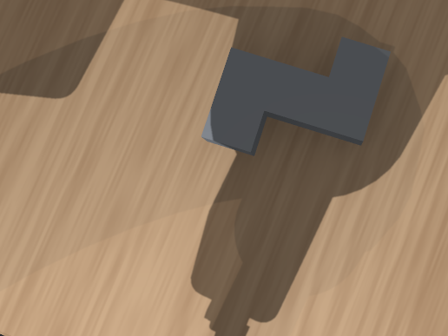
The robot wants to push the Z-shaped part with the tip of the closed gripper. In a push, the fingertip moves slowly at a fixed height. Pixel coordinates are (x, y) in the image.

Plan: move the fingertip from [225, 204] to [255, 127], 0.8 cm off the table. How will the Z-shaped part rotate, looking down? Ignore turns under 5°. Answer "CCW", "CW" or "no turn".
CW
